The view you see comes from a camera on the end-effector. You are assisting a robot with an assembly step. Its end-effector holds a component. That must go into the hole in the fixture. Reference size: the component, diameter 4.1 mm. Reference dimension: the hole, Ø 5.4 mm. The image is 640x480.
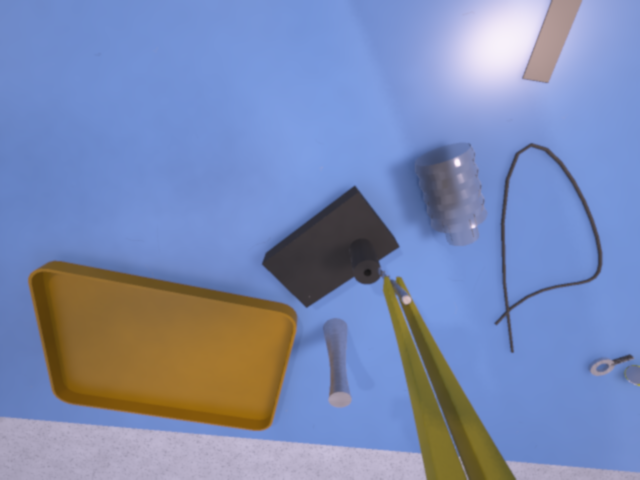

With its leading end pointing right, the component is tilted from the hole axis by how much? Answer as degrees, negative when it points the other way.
-6

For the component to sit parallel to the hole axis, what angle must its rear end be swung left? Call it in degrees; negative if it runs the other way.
+6

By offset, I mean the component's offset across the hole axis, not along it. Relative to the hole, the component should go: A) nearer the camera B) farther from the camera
B

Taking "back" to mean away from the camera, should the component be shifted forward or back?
back

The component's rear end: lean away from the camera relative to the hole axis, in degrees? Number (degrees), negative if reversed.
-17

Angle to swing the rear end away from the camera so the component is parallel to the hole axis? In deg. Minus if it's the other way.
+17

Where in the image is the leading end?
(379, 269)

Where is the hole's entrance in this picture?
(367, 272)

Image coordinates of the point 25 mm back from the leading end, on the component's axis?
(388, 280)

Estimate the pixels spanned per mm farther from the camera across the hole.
1.3

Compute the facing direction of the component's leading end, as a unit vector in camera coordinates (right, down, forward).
[-0.01, -0.13, 0.99]

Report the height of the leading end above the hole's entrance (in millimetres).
6.4

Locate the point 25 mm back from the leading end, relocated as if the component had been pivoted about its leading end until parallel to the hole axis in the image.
(387, 293)

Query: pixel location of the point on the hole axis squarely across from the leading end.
(369, 278)

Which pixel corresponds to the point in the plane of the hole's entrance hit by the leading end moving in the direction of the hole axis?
(377, 263)
